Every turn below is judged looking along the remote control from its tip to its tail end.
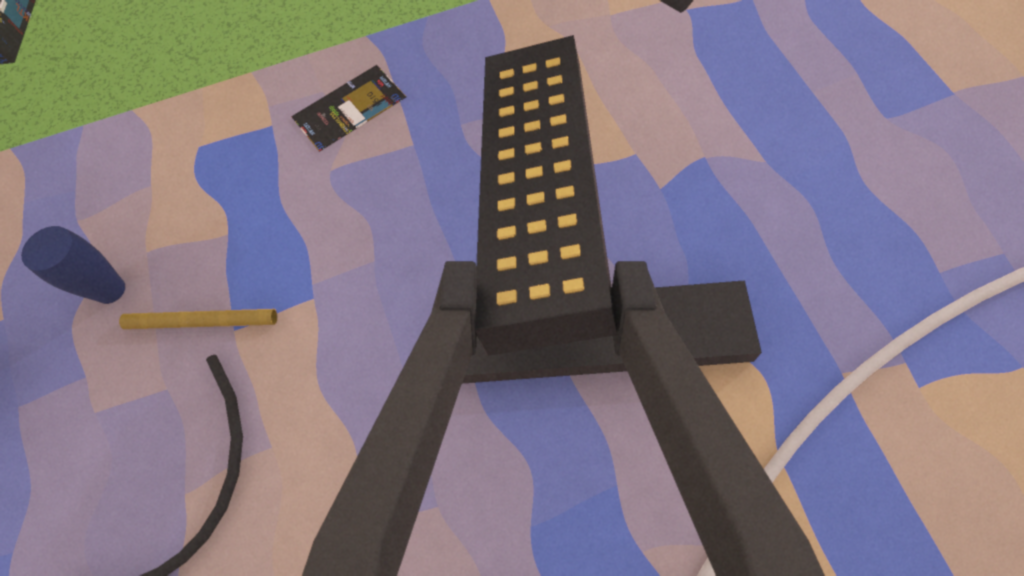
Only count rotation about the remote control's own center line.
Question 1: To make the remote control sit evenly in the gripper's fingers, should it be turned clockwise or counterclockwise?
Counterclockwise

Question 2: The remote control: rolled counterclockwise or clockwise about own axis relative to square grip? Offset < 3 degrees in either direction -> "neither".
Clockwise
